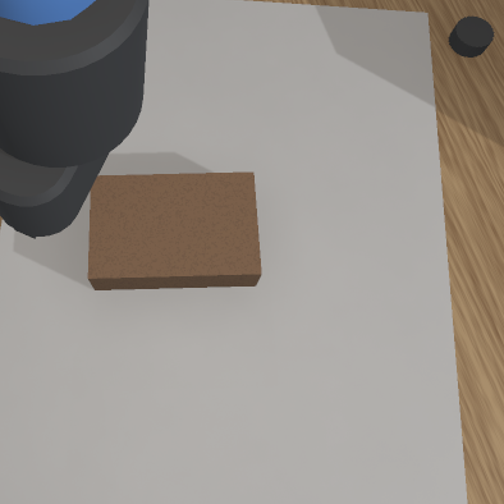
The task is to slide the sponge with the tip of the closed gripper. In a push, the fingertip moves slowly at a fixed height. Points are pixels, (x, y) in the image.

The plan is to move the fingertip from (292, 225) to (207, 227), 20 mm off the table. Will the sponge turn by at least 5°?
No
